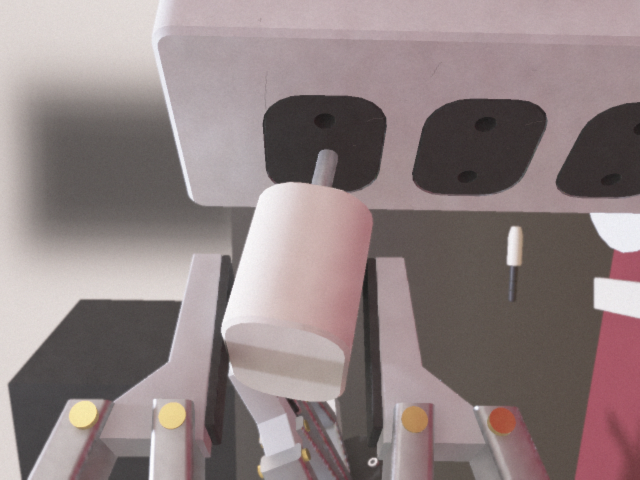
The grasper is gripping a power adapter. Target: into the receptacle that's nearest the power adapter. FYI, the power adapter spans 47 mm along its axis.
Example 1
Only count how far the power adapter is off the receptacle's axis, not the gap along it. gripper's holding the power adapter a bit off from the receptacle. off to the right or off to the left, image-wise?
to the right

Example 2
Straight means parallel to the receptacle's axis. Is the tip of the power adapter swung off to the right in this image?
Yes.

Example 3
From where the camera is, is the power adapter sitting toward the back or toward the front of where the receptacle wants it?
back

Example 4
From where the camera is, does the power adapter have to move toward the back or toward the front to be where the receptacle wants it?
front
